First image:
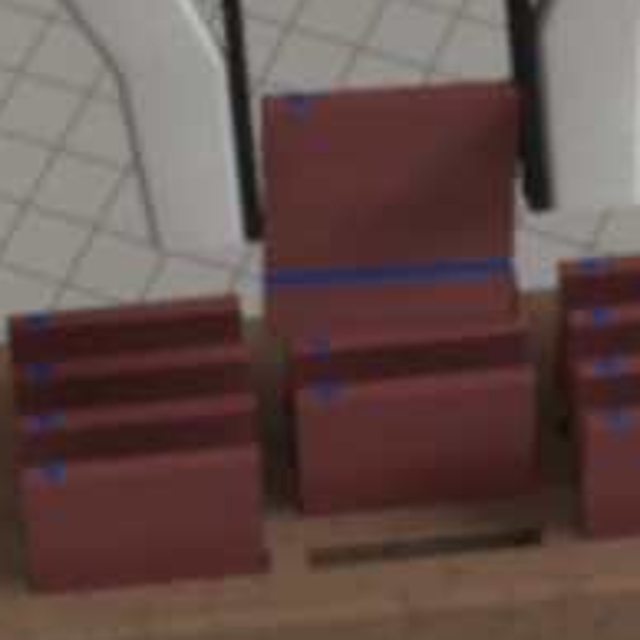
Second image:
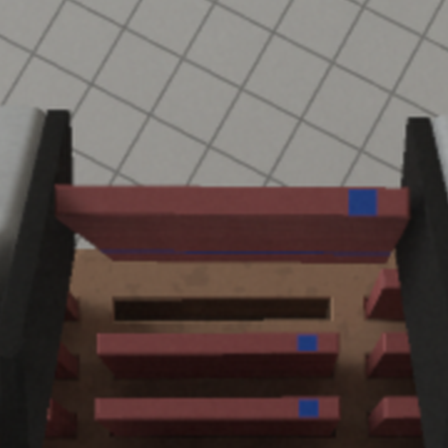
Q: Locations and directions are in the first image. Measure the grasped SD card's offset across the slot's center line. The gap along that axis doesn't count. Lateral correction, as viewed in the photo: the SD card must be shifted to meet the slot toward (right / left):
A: Right
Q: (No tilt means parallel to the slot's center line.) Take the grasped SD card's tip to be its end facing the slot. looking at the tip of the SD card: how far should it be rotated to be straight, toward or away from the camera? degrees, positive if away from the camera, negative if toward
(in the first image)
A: +5°
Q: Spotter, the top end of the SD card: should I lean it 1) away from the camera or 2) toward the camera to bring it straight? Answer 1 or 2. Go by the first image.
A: 2
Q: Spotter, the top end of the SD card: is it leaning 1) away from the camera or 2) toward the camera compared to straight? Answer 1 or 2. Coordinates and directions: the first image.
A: 1
